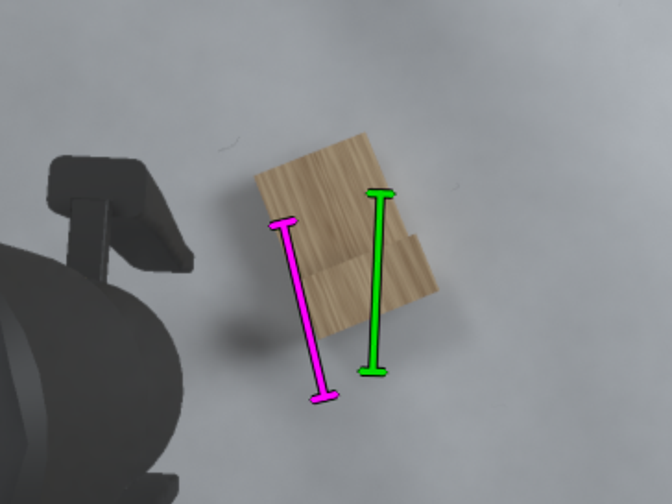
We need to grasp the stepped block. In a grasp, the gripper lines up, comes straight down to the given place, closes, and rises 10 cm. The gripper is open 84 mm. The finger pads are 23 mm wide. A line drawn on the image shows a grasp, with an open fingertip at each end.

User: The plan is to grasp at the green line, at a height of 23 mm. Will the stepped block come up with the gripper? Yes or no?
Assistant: Yes
